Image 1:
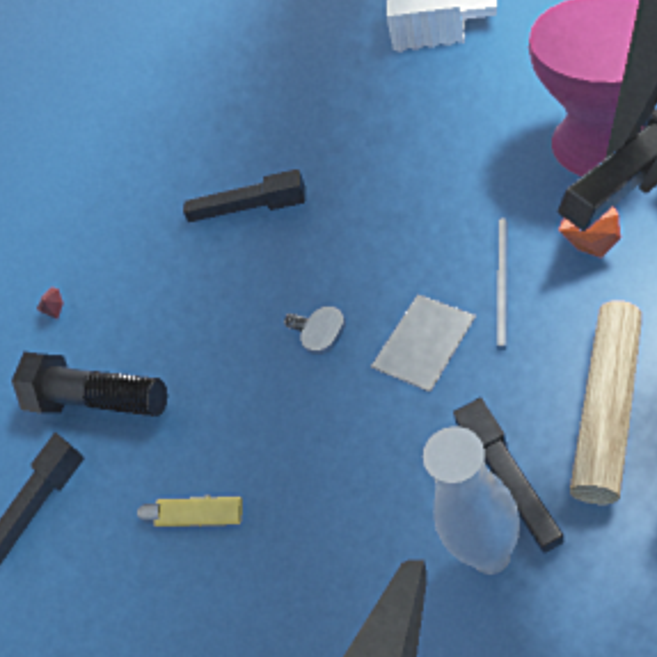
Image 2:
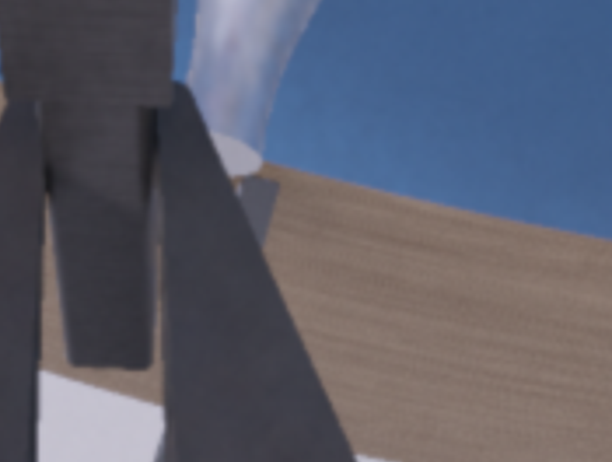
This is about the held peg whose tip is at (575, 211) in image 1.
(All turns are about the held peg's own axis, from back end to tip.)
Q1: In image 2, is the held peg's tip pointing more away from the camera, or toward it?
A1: away
